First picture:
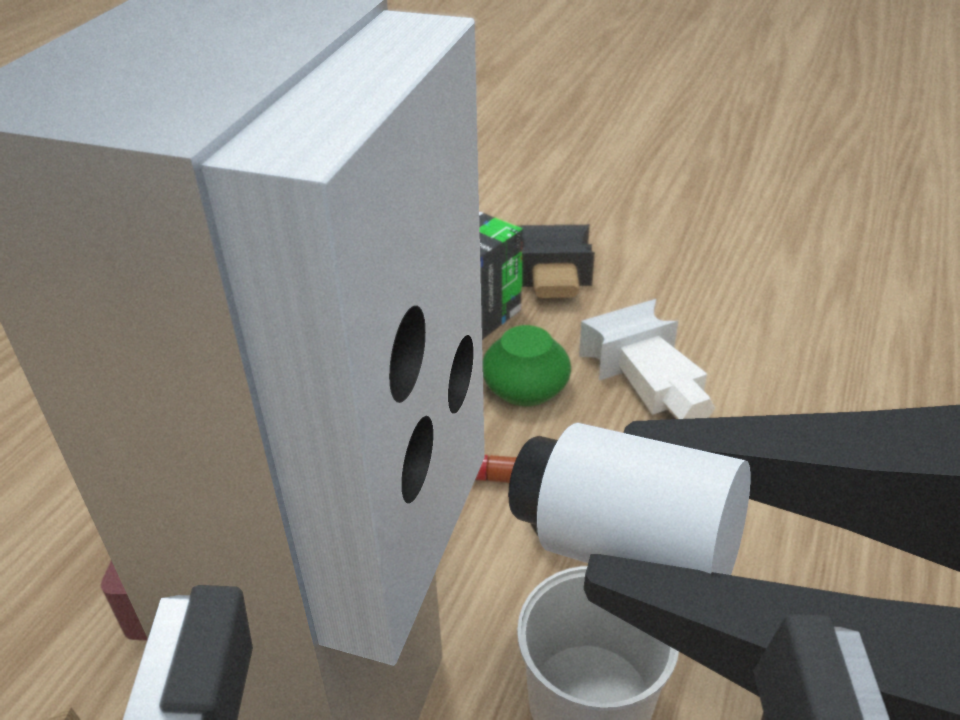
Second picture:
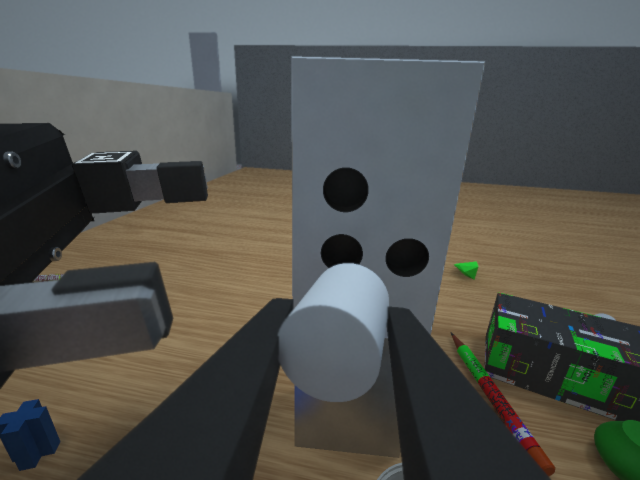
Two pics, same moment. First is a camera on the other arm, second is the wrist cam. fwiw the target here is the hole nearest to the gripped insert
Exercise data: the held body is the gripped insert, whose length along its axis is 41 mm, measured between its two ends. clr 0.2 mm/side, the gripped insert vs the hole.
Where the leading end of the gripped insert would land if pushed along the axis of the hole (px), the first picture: (428, 455)
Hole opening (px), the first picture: (418, 459)
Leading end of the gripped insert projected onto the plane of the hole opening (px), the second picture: (354, 264)
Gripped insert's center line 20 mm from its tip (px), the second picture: (343, 315)

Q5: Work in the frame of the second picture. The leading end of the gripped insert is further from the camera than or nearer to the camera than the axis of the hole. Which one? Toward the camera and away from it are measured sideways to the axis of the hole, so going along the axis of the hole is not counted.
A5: Further
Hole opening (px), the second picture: (341, 253)

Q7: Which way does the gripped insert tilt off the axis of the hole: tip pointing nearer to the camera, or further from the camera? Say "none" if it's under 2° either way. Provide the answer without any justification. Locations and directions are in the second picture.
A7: Further

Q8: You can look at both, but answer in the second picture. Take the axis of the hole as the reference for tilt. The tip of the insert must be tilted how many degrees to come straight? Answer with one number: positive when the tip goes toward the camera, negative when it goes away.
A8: +9°

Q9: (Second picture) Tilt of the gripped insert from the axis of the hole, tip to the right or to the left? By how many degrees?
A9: Right, 10°

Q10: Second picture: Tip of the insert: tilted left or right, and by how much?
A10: Right by 10°
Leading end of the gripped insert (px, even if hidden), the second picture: (354, 290)
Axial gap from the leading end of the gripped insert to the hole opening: 21.2 mm
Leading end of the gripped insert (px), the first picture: (527, 477)
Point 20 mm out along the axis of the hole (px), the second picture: (339, 277)
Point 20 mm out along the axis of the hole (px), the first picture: (514, 480)

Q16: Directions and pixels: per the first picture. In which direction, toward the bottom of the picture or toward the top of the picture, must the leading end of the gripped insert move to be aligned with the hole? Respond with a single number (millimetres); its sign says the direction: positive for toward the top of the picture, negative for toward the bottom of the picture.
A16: -1.2

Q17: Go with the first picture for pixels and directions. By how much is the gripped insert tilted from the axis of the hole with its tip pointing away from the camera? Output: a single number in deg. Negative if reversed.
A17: +13
